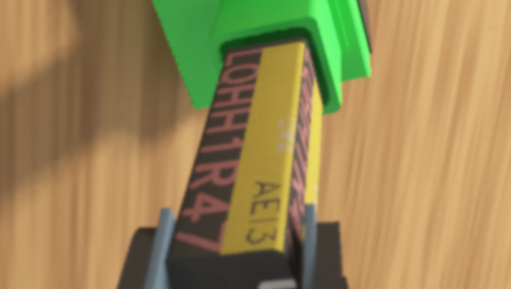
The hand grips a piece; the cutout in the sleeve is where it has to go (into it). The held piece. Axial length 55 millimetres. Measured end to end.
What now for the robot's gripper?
It's lined up and straight, so slide it straight in.

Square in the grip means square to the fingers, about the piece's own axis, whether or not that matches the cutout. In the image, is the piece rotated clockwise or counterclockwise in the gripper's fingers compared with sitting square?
counterclockwise

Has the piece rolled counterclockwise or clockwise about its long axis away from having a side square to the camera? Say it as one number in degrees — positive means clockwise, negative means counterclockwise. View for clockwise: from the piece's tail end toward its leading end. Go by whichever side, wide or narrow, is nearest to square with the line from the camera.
-22

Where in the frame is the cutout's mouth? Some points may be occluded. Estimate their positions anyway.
(274, 75)

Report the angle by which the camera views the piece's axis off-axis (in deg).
34°

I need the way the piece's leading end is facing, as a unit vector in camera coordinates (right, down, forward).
[0.10, -0.47, 0.88]

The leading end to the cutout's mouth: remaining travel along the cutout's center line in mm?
0 mm

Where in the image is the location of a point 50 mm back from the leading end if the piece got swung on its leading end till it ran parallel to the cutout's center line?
(246, 262)

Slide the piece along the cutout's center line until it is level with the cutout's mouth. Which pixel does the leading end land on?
(274, 76)
